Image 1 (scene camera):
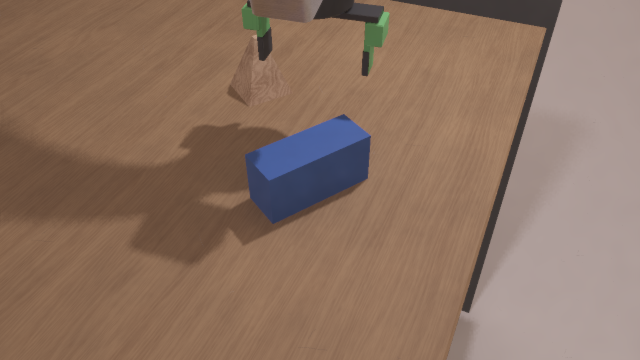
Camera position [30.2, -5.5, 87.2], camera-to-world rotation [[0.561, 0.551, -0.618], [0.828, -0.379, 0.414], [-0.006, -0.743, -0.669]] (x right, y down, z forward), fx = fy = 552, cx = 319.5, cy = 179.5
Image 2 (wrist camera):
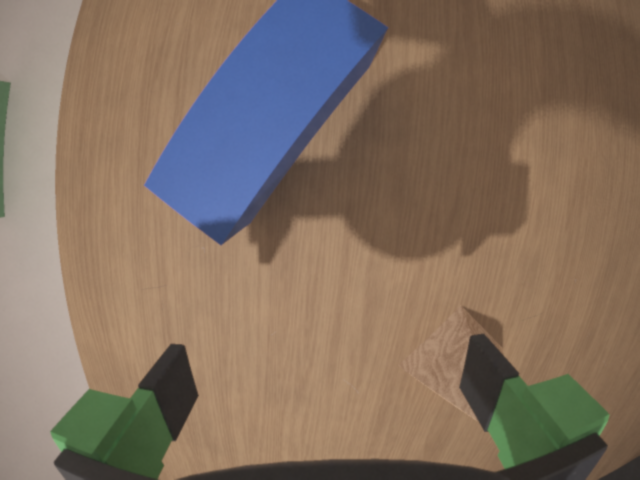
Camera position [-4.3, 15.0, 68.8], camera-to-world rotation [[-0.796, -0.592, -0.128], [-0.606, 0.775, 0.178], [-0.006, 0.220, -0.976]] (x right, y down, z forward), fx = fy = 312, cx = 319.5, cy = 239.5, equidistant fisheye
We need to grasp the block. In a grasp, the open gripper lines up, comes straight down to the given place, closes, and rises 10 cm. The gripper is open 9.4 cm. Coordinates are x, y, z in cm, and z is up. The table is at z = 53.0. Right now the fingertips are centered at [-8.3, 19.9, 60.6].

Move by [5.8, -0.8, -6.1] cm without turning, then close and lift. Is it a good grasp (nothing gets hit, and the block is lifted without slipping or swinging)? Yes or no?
No

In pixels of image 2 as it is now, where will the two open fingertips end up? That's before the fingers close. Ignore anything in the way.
[155, 224] and [338, 215]

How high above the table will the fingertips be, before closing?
1.5 cm

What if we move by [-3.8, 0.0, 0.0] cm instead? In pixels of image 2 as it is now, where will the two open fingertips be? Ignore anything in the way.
[283, 425] and [515, 398]

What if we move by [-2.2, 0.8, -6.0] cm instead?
[260, 337] and [435, 329]

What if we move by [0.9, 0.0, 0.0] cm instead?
[172, 357] and [448, 352]
